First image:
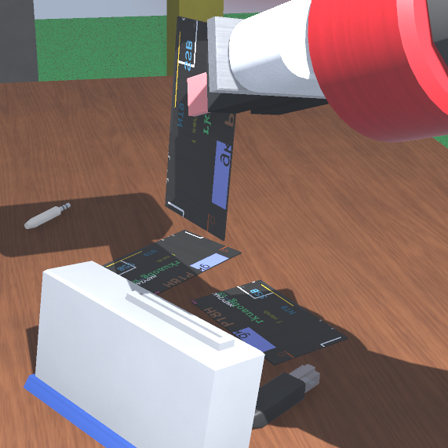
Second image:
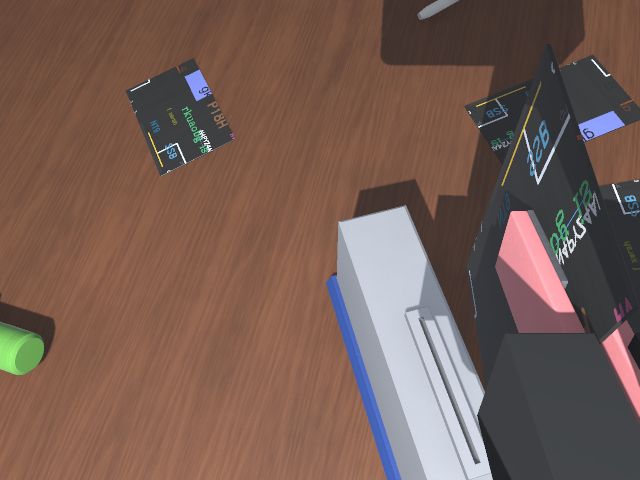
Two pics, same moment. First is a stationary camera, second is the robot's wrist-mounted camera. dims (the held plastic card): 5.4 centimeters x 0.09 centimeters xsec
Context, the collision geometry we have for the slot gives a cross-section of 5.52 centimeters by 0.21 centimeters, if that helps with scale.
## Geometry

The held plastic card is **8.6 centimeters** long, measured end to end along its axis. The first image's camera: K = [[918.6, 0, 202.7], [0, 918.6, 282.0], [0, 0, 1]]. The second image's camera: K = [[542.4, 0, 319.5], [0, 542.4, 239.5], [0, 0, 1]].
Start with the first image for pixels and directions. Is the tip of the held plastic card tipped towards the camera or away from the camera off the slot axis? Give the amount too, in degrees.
1 deg towards
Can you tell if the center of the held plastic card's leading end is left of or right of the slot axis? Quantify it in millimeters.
1 mm right
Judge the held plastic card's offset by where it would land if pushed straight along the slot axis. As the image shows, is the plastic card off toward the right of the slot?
Yes
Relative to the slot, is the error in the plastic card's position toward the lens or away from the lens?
Away from the lens
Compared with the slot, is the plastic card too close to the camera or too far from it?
Too far
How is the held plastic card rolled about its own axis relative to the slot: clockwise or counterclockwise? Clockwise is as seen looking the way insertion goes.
Clockwise
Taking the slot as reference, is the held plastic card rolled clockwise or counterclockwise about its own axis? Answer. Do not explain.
Clockwise
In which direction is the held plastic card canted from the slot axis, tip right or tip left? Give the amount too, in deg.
3 deg right
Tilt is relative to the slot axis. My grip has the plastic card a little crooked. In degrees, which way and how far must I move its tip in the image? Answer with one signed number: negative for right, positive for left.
3°
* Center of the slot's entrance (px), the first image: (178, 314)
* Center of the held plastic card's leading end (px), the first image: (193, 222)
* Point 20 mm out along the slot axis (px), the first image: (184, 274)
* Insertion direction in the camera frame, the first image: [-0.13, 0.92, 0.36]
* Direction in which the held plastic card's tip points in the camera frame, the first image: [-0.08, 0.94, 0.34]
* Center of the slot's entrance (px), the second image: (447, 385)
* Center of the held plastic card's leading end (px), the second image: (480, 345)
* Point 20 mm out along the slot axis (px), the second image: (458, 370)
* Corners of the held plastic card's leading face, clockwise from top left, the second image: (466, 269), (469, 269), (496, 435), (493, 435)
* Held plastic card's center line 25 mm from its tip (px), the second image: (499, 310)
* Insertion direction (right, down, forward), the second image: [0.01, 0.49, 0.87]
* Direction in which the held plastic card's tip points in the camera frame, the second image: [0.05, 0.52, 0.85]
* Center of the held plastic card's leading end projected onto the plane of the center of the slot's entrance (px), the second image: (451, 383)
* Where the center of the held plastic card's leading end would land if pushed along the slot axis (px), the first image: (180, 313)
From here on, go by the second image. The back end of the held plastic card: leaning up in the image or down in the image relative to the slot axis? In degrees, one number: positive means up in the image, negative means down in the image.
+2
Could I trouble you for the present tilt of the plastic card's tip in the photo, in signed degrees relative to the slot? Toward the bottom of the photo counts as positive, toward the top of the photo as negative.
+2°
